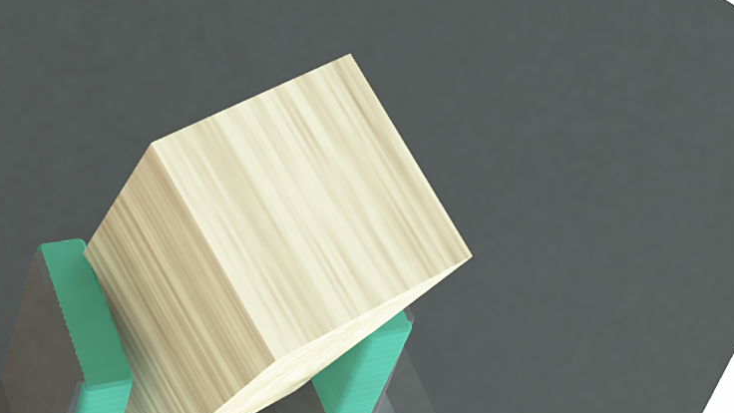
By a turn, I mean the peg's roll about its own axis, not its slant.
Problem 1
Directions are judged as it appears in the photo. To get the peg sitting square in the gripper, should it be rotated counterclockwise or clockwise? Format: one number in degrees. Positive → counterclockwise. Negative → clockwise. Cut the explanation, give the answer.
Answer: -16
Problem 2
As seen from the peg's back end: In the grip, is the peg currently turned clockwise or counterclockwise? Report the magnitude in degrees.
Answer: clockwise, 16°
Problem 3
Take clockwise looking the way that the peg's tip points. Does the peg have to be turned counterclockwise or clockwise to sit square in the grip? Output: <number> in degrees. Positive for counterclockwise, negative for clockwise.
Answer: +16
